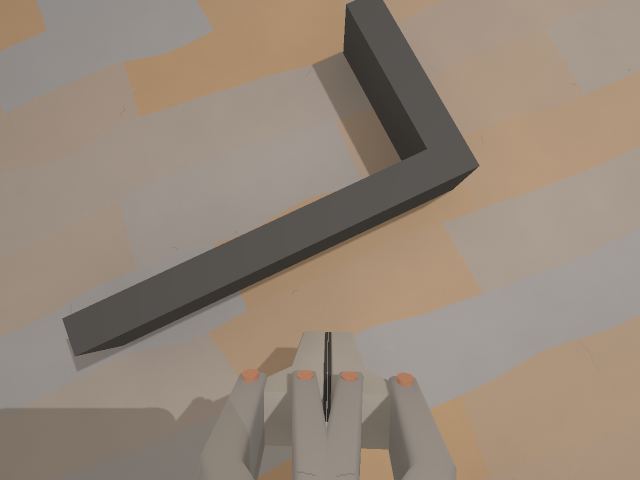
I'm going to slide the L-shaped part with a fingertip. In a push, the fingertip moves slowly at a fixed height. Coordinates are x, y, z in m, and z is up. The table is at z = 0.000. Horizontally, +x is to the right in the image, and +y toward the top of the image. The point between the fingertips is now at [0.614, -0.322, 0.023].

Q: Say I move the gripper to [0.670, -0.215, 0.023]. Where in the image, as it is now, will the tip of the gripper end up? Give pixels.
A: [458, 93]

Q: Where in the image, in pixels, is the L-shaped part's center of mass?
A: [316, 196]

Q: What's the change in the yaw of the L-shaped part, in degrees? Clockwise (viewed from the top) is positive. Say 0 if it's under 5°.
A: -18
